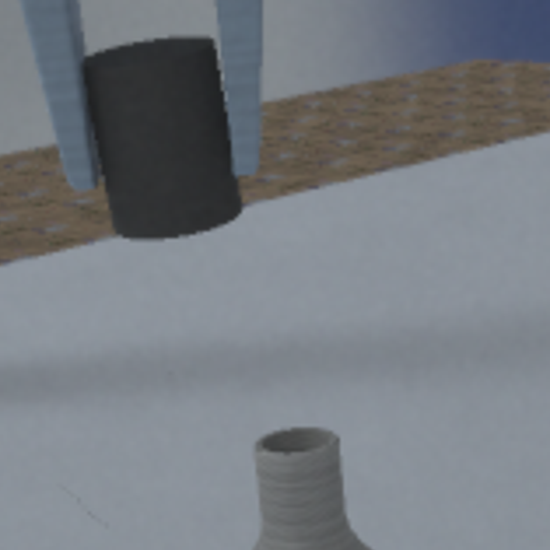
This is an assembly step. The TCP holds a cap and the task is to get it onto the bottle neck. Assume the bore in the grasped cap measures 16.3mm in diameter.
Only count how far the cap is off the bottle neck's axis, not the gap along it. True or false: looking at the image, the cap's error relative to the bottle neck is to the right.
False
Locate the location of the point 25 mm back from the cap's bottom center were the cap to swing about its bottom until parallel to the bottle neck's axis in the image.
[159, 58]
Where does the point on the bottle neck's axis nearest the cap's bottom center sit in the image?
[272, 202]
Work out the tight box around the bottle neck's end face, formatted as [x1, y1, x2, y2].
[253, 426, 338, 455]
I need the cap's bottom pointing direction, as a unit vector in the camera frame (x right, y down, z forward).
[0.14, 0.90, 0.42]
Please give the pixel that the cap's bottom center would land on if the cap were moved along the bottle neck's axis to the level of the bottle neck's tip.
[207, 464]
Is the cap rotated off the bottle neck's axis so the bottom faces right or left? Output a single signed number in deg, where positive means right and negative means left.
3.6
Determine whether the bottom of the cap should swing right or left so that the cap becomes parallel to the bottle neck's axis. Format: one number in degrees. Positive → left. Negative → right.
3.6
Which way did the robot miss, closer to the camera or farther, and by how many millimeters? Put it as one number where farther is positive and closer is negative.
-7.2 mm
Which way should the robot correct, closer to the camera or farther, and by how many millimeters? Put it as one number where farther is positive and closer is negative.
+7.2 mm
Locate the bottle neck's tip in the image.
[296, 440]
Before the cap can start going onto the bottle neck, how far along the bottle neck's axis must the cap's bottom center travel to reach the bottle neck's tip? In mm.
41.1 mm
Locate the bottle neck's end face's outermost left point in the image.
[253, 445]
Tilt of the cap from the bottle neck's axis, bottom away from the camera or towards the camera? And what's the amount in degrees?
away, 3.2°
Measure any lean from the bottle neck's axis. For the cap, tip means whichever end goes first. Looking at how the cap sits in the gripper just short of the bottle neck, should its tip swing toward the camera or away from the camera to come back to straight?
Its tip should swing 3.2° toward the camera.
